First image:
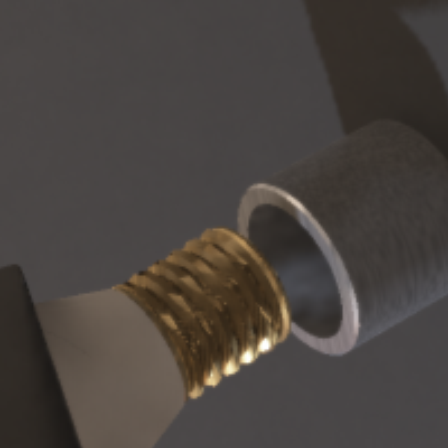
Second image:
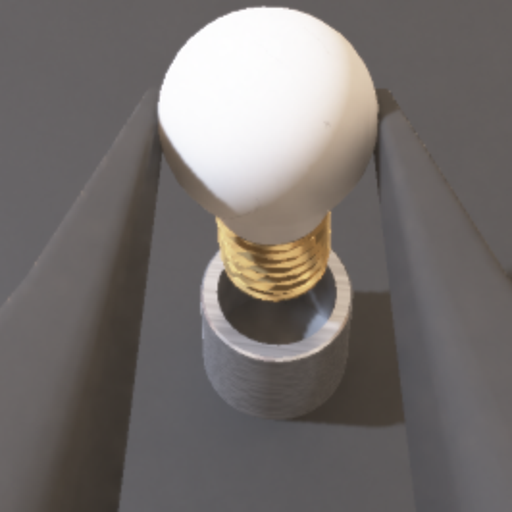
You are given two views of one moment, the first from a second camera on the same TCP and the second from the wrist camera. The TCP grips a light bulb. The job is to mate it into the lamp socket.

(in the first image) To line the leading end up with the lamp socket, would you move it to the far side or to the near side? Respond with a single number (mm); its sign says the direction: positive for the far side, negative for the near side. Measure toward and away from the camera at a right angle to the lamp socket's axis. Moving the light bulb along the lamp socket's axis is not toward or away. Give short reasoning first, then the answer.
The first image: leading end at x=251, y=282, lamp socket at x=293, y=271
The second image: leading end at x=275, y=254, lamp socket at x=276, y=290
Let g be the gap along the axis, d the offset away from the first image's camera, and s the offset downward in the first image
s ≈ -1.4 mm
In the first image it looks 5.2 mm out along the axis: 0.9 g + 0.44 d = 5.2
In the second image it looks 5.4 mm out along the axis: 0.51 g + 0.77 d - 0.39 s = 5.4
Solving: g = 4.0 mm, d = 3.7 mm
=> -3.7
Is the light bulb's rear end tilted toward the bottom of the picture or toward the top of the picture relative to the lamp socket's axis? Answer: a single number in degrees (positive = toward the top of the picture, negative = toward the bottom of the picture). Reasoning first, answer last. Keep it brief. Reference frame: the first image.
Leading end at x=251, y=282
20 mm back along its center line: x=121, y=362
If it were straight, that would be at x=117, y=356
The difference has a component of 7.9 px toward the bottom of the picture
At about 8.37 px/mm, that's 7.9 / 8.37 = 0.9 mm
Its rear end leans asin(0.9 / 20) = 3° that way, so its leading end points toward the top of the picture
=> -3
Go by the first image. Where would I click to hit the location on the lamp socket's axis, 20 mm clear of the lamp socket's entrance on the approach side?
x=160, y=345
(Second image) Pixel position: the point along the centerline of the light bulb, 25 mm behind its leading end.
x=270, y=162
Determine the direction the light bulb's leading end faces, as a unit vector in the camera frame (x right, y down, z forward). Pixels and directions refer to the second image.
[0.04, 0.67, 0.74]
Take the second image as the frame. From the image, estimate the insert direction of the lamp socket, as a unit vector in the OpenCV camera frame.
[0.00, 0.68, 0.73]
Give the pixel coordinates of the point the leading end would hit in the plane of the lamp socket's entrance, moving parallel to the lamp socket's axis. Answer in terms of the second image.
x=275, y=269
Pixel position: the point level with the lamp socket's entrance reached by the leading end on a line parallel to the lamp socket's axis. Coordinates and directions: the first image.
x=277, y=268
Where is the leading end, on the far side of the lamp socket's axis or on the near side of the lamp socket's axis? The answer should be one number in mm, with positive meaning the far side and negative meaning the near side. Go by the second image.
3.8
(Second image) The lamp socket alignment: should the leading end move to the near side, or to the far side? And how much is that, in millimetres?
3.8 mm to the near side
